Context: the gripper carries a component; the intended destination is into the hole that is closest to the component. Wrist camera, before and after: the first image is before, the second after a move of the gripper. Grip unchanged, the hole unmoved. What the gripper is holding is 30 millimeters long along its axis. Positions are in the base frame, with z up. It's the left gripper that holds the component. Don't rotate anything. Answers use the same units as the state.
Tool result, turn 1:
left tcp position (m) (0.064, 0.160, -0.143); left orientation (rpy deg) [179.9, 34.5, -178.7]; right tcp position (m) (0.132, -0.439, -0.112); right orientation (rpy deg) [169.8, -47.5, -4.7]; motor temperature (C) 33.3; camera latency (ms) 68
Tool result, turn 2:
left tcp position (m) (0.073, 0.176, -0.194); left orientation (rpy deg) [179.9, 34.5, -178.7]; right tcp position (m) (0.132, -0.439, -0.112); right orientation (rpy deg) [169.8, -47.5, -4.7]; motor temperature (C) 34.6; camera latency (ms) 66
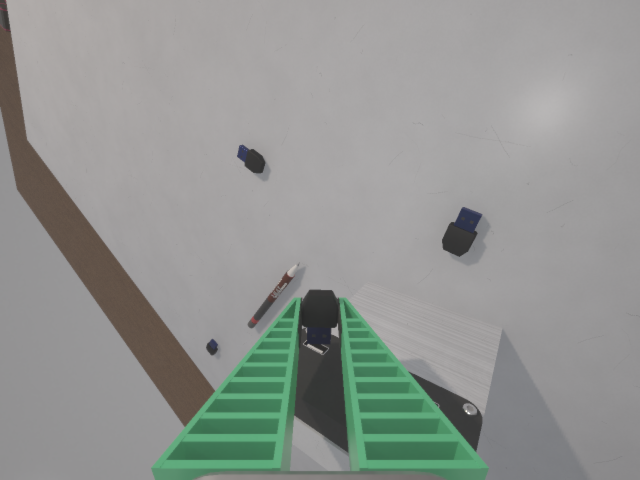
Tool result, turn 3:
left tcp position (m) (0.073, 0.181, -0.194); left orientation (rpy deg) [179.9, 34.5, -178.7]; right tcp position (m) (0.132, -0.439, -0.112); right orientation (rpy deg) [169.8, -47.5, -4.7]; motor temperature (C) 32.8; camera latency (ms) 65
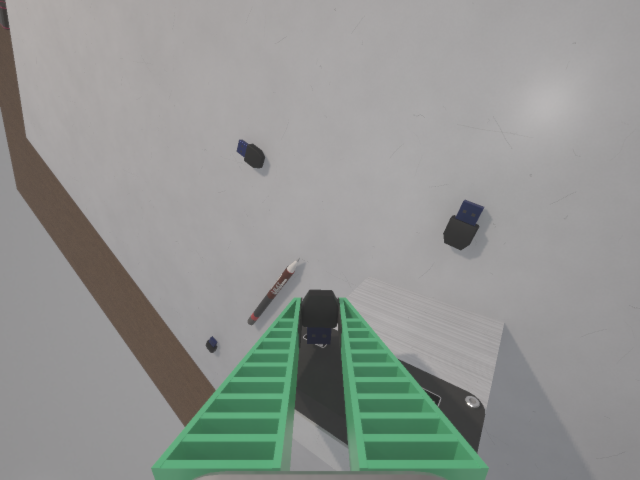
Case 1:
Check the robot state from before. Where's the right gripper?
(0.132, -0.439, -0.112)
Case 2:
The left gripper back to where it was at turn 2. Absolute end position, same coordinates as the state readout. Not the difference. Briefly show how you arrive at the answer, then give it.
Now at (0.073, 0.181, -0.194)
Move by (0.000, -0.005, 0.000)
x: 0.073 + 0.000 = 0.073
y: 0.181 - 0.005 = 0.176
z: -0.194 + 0.000 = -0.194
=> (0.073, 0.176, -0.194)
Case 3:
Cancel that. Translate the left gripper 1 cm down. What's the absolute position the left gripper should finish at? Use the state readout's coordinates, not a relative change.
(0.073, 0.181, -0.204)
